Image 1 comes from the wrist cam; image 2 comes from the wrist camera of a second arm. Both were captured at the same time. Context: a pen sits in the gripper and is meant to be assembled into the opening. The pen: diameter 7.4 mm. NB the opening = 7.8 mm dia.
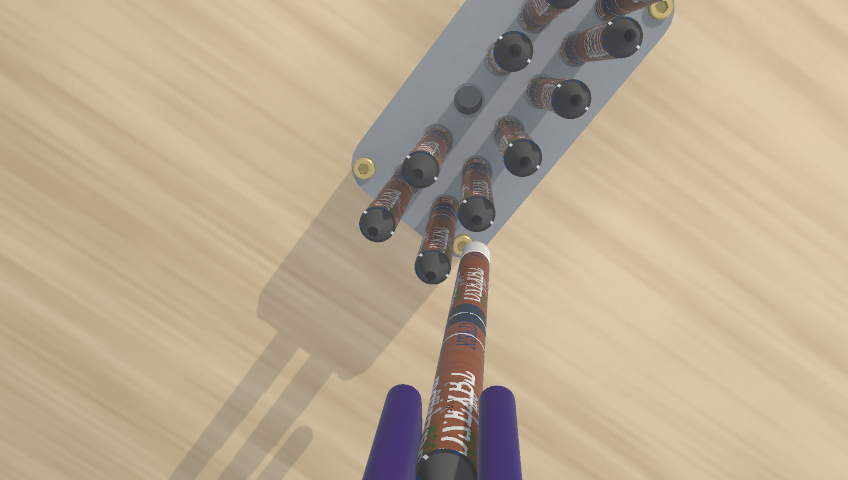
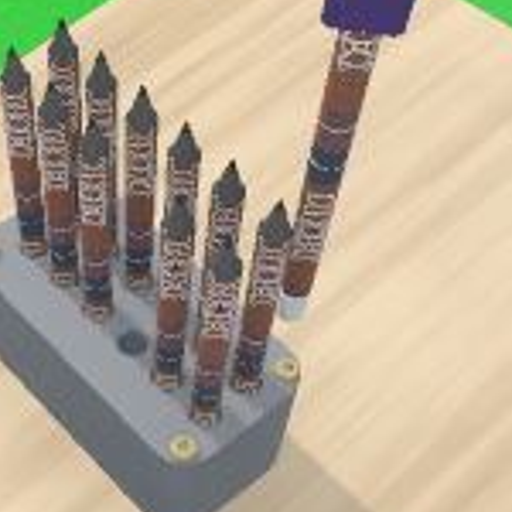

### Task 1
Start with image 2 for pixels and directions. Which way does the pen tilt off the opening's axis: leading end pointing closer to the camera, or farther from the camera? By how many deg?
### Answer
2° farther

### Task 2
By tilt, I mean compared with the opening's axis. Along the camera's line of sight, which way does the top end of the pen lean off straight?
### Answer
Toward the camera
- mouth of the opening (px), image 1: (468, 100)
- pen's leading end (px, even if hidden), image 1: (475, 254)
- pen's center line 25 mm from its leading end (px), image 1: (472, 283)
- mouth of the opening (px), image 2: (132, 342)
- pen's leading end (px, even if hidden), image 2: (289, 311)
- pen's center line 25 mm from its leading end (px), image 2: (305, 248)
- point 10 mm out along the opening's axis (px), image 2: (132, 320)
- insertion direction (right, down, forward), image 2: [0.02, 0.48, 0.88]
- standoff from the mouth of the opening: 20.6 mm
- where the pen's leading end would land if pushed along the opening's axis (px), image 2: (278, 358)
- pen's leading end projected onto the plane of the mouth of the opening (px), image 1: (475, 235)

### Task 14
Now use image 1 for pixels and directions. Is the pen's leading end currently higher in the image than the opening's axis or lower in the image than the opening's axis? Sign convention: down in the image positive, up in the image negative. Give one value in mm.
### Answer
38.2
